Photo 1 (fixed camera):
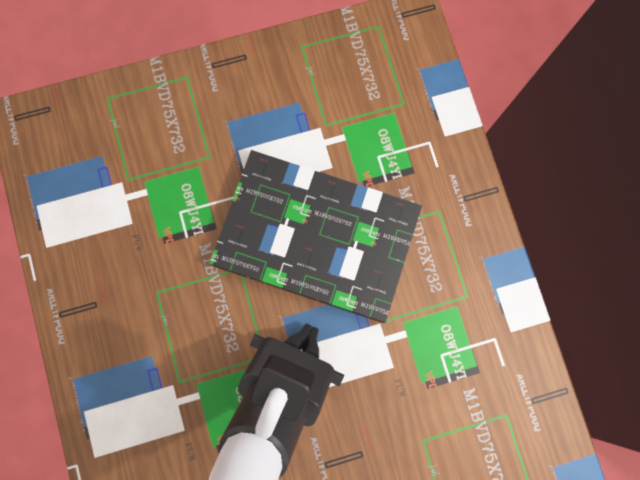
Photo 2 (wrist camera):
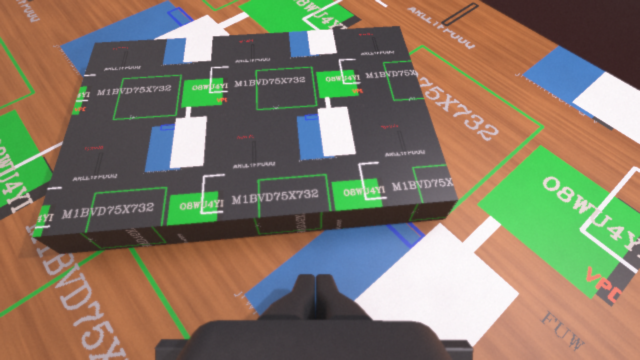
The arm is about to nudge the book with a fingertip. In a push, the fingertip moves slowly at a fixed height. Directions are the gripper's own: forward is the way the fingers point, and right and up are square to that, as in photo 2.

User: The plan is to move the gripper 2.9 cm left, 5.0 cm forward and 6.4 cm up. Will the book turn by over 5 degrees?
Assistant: No

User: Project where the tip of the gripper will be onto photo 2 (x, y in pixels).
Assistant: (262, 147)

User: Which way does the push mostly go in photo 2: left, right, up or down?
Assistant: up

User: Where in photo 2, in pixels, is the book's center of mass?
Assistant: (254, 123)

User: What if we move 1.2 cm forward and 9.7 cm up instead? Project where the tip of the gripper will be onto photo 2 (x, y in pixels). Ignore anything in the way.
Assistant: (316, 74)

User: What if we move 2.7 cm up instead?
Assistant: (315, 238)

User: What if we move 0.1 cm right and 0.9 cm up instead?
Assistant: (317, 277)
